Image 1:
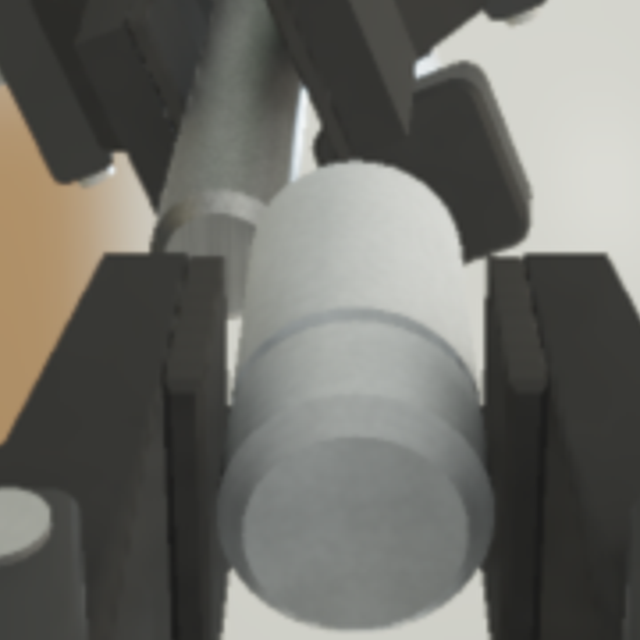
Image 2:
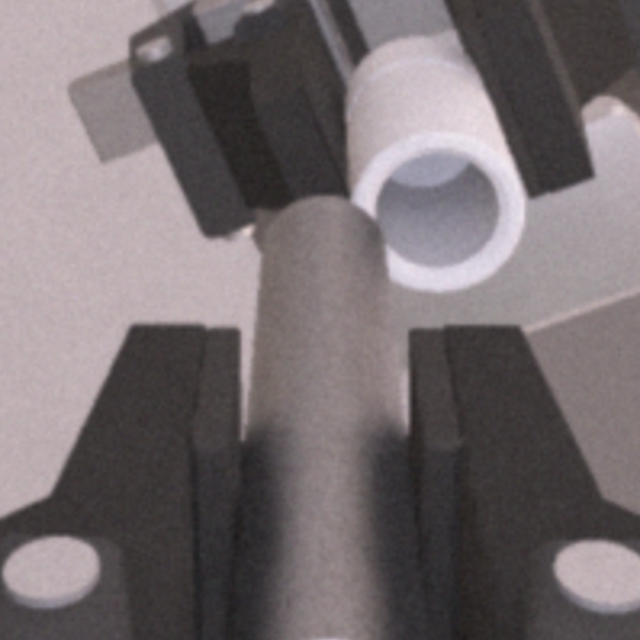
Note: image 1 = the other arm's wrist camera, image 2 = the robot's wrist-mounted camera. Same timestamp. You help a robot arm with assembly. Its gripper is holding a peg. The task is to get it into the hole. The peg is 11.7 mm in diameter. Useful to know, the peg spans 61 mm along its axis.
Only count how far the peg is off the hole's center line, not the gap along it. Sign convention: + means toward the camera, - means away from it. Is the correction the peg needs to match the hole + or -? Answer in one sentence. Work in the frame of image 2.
The correction is +.

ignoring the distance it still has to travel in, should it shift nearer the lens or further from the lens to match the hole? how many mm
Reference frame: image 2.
nearer the lens, 1.4 mm

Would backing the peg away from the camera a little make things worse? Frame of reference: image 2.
Yes

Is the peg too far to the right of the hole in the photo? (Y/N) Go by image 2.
N

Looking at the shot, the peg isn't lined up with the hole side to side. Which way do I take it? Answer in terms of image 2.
Right
